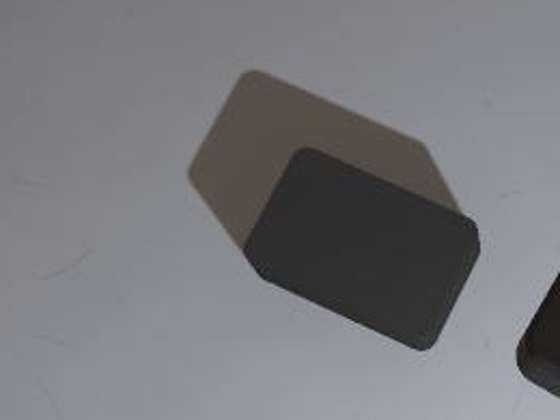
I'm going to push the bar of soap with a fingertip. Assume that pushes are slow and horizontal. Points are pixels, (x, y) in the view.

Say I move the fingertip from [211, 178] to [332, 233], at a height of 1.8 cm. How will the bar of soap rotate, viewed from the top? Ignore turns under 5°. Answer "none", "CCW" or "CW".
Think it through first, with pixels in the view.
In the view, it goes mostly right.
The center of mass is at [364, 249].
The push's line passes through the center of mass.
Pushing right, through the center of mass, slides it with almost no turn.
Answer: none
